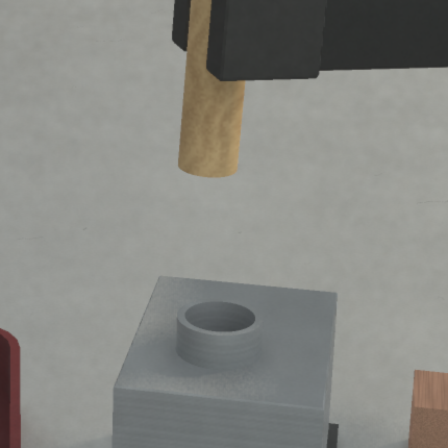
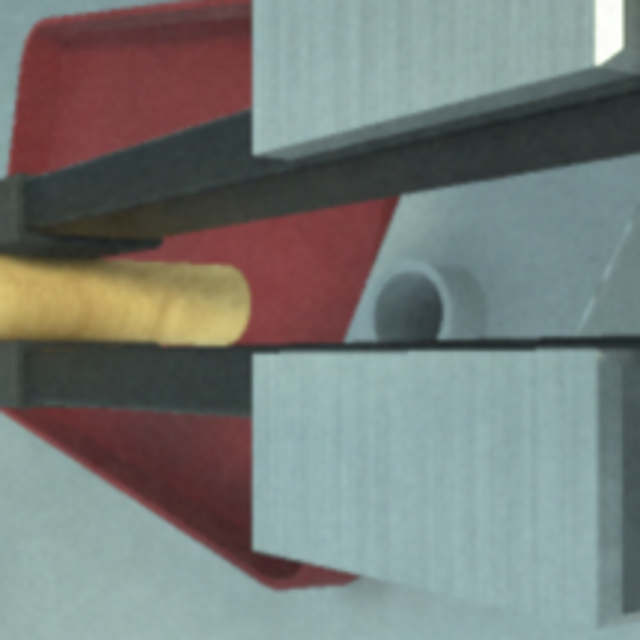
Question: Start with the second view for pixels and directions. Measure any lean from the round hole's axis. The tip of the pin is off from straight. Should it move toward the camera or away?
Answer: toward

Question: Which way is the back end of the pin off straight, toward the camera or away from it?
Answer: Toward the camera, by 2.2°.

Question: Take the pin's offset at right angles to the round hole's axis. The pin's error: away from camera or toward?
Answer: Away from the camera.
